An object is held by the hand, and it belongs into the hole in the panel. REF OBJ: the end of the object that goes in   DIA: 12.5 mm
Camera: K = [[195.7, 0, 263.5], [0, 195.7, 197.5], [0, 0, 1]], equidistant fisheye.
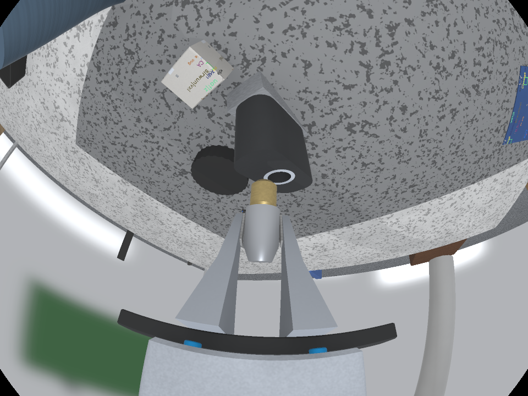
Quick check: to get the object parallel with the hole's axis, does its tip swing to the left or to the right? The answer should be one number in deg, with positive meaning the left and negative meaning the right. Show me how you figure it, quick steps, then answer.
Tip at [264, 183]
30 mm back along its center line: [261, 243]
If it were straight, that would be at [268, 244]
The difference has a component of 6.9 px to the left
At about 2.25 px/mm, that's 6.9 / 2.25 = 3.1 mm
Its rear end leans asin(3.1 / 30) = 6° that way, so its tip points to the right
Answer: 6
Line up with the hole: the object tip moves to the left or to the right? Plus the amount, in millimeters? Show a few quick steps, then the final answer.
Tip at [264, 183], hole at [279, 177]
Gap along the axis ≈ 7.1 mm
Pushed straight in, it lands at [263, 170]
Its miss has a component of 15.2 px to the left
Scale that way ≈ 1.89 px/mm
Offset = 15.2 / 1.89 = 8.0 mm
Answer: 8.0 mm right
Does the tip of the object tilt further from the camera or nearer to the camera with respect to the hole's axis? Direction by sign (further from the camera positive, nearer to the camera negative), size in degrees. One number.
1
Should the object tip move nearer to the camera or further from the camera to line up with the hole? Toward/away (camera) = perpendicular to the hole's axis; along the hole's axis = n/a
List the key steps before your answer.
Tip at [264, 183], hole at [279, 177]
Gap along the axis ≈ 7.1 mm
Pushed straight in, it lands at [263, 170]
Its miss has a component of 8.0 px nearer to the camera
Scale that way ≈ 0.92 px/mm
Offset = 8.0 / 0.92 = 8.7 mm
Answer: Further
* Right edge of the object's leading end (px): [273, 183]
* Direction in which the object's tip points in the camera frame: [0.05, -0.92, 0.38]
